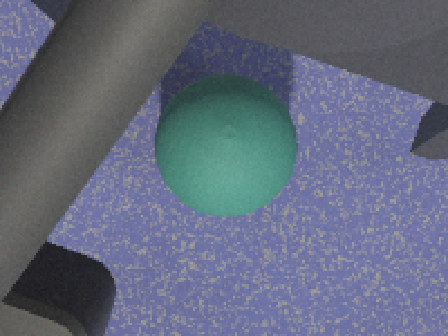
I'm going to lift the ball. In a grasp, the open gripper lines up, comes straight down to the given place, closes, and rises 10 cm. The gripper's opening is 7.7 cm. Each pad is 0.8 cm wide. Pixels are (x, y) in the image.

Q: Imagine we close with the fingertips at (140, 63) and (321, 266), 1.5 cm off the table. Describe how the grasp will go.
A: It's held firmly, and lifts cleanly.
